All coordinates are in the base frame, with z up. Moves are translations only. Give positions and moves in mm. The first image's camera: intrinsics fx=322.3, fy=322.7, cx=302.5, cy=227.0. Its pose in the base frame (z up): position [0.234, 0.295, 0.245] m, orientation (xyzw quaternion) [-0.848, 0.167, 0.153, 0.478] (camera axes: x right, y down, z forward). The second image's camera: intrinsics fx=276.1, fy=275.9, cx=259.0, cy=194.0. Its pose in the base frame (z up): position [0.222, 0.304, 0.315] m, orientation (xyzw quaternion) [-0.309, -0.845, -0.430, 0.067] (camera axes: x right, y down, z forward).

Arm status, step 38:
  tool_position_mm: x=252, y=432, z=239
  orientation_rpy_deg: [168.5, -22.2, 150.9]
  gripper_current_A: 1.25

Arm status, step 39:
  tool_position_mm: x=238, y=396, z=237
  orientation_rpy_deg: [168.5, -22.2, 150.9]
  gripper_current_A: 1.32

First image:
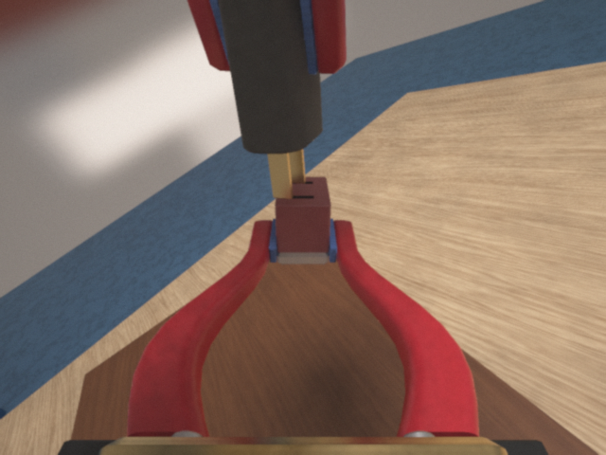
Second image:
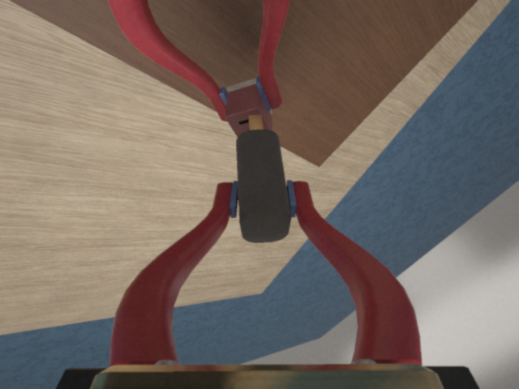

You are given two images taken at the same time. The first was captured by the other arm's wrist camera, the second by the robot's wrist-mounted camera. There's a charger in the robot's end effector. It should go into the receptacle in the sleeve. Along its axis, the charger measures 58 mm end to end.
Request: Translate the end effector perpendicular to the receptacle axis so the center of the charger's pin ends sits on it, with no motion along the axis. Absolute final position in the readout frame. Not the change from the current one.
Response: x=242, y=399, z=235
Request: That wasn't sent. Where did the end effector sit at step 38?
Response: x=252, y=432, z=239
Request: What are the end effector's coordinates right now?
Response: x=238, y=396, z=237
